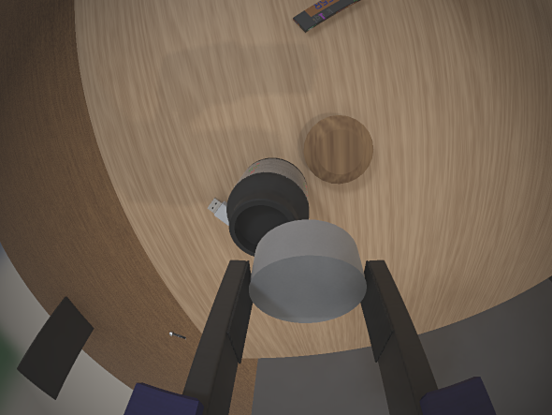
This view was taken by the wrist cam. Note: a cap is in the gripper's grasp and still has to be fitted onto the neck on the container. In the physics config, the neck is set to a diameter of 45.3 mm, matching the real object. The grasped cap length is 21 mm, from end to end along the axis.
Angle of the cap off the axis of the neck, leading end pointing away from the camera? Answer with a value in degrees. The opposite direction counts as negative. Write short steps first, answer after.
If it were straight, the cap would be seen about 40° from end-on
It's seen about 47° from end-on
Its back end leans 47 - 40 = 7° farther from the camera, so its leading end points closer to the camera
Answer: -7
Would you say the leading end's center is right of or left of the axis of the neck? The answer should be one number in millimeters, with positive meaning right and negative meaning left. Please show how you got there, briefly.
Leading end at (306, 260), neck at (262, 231)
Gap along the axis ≈ 37.6 mm
Pushed straight on, it lands at (304, 221)
Its miss has a component of 40.9 px right
Scale that way ≈ 1.61 px/mm
Offset = 40.9 / 1.61 = 25.4 mm
Answer: 25.4
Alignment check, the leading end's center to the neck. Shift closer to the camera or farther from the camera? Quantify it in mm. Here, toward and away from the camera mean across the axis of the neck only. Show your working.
Leading end at (306, 260), neck at (262, 231)
Gap along the axis ≈ 37.6 mm
Pushed straight on, it lands at (304, 221)
Its miss has a component of 14.9 px closer to the camera
Scale that way ≈ 1.38 px/mm
Offset = 14.9 / 1.38 = 10.8 mm
Answer: 10.8 mm farther
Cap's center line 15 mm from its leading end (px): (307, 285)
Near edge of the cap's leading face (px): (315, 219)
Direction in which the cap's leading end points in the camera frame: [0.01, -0.59, 0.81]
